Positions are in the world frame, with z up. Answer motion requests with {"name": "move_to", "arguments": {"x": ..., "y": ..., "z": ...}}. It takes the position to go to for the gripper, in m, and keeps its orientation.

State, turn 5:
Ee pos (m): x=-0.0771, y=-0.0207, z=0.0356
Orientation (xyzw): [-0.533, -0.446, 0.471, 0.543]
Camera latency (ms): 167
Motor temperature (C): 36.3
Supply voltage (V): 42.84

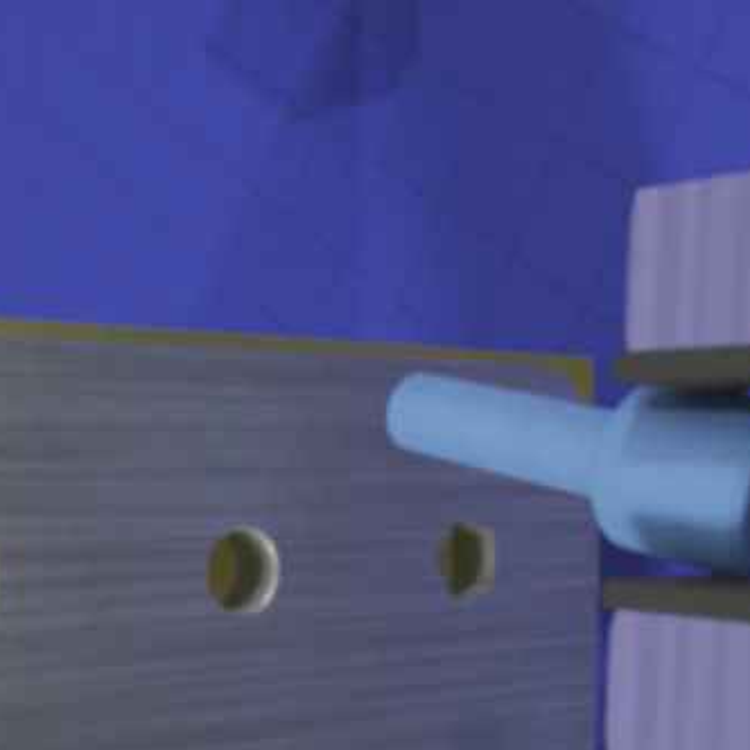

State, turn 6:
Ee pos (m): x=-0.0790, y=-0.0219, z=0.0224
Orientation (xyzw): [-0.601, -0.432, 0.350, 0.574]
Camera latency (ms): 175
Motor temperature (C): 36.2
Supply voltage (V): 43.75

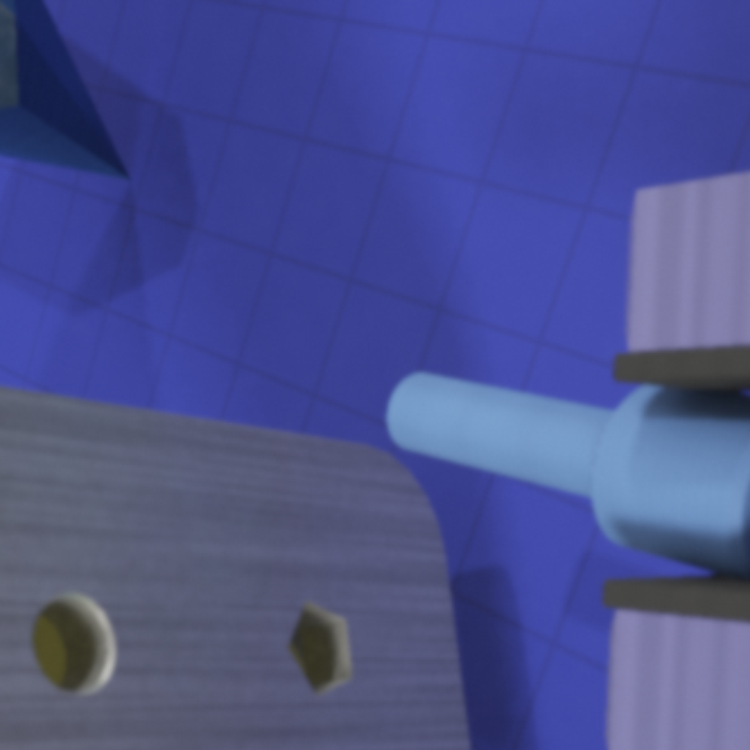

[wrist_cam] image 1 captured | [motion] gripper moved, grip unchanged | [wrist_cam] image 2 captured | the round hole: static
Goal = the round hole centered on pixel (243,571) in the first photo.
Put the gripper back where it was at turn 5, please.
{"name": "move_to", "arguments": {"x": -0.0771, "y": -0.0207, "z": 0.0356}}
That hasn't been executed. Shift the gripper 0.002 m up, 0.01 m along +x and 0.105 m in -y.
{"name": "move_to", "arguments": {"x": -0.0690, "y": -0.1269, "z": 0.0244}}
